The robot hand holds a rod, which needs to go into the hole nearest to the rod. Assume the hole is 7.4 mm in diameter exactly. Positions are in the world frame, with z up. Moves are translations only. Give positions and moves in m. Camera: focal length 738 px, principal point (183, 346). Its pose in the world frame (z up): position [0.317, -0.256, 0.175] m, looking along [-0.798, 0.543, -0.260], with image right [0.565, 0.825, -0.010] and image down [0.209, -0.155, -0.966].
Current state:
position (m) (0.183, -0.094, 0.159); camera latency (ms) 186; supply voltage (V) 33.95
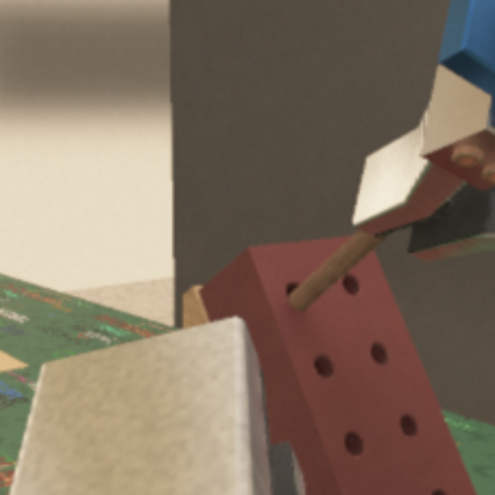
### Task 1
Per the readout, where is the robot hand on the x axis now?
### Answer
0.183 m
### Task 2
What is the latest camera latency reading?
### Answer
186 ms
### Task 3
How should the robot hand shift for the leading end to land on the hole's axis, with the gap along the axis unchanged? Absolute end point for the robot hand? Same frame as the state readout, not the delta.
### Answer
(0.181, -0.090, 0.162)
